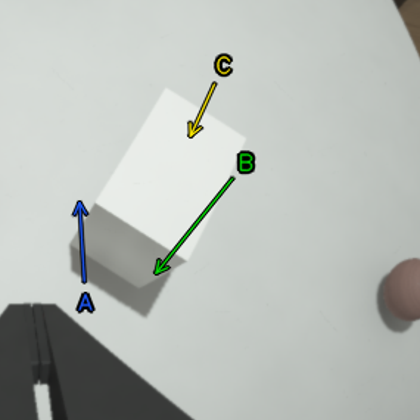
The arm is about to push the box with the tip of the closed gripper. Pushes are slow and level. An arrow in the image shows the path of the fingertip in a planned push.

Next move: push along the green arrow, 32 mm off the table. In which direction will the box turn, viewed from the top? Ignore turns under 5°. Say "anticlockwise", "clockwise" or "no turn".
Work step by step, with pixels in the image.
The push goes from [232, 178] to [156, 272].
In the image, it goes mostly down.
The center of mass is at [153, 195]. Projected to the push's height, it's at [150, 199].
The push's line passes right of the center of mass.
Pushing down, right of the center of mass, turns it clockwise.
Answer: clockwise
